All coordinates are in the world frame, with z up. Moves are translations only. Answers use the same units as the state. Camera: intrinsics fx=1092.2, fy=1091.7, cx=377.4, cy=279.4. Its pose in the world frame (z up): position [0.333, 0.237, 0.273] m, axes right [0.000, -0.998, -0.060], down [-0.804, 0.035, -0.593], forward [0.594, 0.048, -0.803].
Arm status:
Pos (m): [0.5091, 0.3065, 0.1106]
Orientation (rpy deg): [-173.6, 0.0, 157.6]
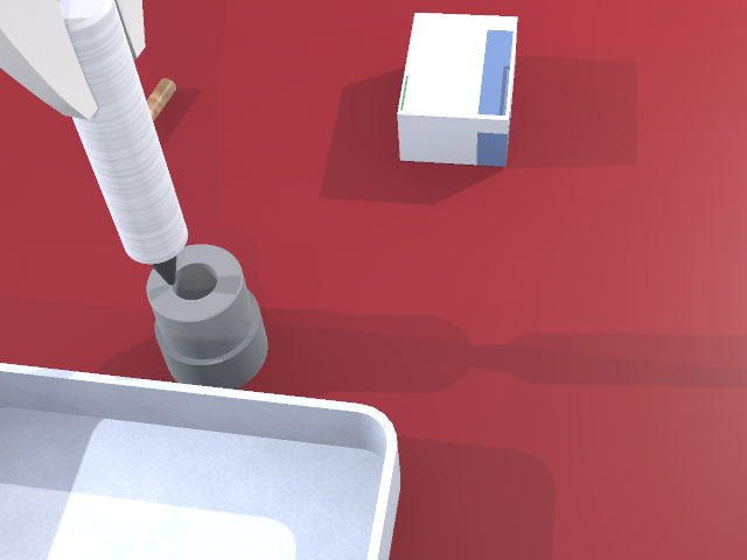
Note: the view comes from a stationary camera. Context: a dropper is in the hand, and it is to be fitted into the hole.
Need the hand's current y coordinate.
0.3065 m

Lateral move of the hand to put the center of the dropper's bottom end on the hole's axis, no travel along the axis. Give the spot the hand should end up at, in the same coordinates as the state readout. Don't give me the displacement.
[0.5099, 0.3004, 0.1106]
